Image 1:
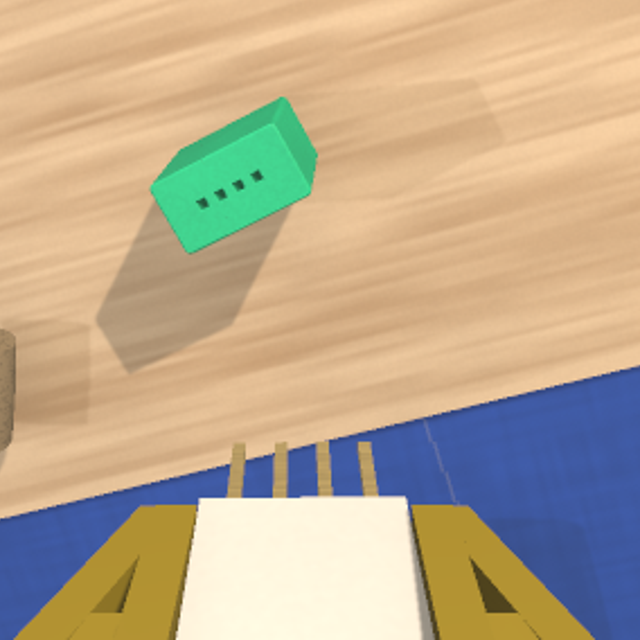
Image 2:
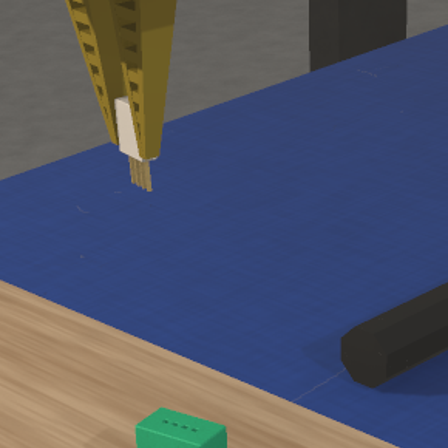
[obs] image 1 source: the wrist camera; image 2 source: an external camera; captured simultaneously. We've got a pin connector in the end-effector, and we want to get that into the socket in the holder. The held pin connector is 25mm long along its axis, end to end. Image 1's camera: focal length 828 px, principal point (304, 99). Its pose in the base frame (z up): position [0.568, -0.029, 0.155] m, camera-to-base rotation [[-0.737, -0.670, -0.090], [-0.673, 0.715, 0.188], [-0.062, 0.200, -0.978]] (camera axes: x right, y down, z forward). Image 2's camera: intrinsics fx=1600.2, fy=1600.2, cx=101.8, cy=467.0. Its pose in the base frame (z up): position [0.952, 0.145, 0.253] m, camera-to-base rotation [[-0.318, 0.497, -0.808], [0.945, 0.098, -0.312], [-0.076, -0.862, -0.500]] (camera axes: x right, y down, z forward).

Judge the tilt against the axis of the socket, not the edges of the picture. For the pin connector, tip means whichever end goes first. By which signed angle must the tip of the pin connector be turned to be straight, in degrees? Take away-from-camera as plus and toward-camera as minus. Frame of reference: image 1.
-1.9°
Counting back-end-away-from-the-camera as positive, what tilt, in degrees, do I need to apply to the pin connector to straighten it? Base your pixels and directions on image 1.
1.9 degrees
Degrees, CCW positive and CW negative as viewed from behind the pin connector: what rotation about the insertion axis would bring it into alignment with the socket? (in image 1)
28.3°
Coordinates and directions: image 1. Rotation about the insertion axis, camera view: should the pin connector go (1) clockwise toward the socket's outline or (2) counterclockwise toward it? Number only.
2
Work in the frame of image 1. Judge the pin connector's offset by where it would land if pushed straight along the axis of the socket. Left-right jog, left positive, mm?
16.0 mm
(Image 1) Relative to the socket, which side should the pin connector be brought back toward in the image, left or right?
Left
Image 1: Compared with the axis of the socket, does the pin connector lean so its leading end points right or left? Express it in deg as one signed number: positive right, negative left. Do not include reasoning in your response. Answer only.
-3.8
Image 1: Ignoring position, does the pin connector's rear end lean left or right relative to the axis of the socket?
right
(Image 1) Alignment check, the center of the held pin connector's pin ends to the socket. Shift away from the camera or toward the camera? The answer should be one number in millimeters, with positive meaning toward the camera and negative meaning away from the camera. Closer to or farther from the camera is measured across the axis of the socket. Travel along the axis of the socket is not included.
-4.7
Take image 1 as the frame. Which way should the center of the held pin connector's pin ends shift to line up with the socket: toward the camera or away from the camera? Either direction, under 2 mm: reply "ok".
away
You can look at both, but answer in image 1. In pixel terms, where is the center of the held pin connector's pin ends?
(301, 447)
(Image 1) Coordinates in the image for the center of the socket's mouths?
(229, 190)
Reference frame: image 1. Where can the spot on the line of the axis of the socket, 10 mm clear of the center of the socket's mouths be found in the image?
(220, 210)
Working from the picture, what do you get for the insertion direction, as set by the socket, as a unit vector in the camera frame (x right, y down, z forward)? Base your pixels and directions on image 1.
[0.06, -0.20, 0.98]
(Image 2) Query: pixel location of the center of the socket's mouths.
(180, 425)
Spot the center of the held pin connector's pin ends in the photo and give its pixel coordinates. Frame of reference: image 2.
(141, 186)
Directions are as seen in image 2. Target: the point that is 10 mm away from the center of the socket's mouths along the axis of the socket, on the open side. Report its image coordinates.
(178, 395)
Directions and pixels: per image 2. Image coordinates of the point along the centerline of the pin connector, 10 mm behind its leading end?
(138, 152)
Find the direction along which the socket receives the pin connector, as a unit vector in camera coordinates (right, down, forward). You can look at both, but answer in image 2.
[0.08, 0.86, 0.50]
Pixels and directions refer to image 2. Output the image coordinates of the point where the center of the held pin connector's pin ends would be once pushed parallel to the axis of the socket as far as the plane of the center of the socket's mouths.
(156, 403)
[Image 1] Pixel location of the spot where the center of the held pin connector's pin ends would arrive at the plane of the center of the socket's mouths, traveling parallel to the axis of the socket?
(328, 192)
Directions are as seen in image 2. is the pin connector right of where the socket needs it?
no
